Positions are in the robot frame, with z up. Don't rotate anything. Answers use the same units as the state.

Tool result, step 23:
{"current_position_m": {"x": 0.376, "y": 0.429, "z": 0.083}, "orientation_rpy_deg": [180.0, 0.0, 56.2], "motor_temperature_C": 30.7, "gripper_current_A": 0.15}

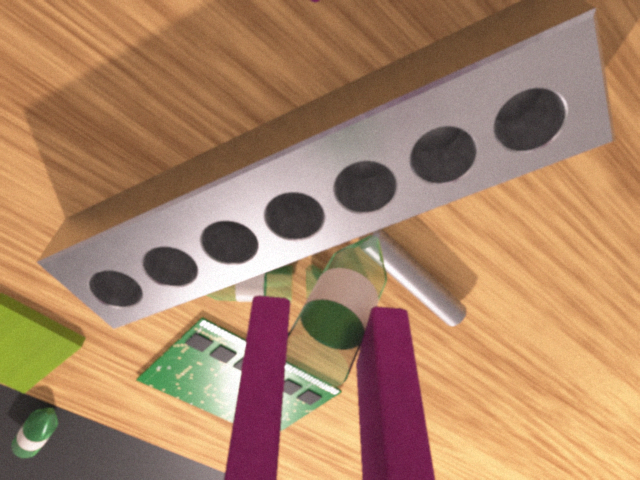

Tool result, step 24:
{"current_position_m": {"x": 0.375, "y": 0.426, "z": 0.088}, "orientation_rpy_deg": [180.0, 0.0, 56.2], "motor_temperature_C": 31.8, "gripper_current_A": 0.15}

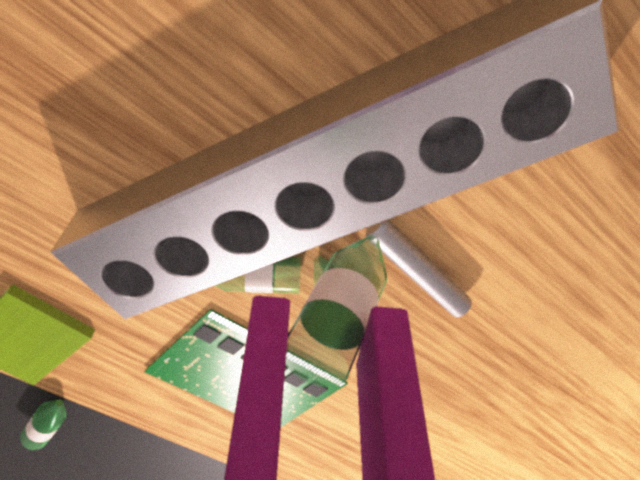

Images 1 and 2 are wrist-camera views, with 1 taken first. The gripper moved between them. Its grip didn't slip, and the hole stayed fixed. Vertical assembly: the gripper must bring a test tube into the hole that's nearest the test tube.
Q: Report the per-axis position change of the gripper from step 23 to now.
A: {"x": -0.001, "y": -0.003, "z": 0.005}
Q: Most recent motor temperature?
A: 31.8 C
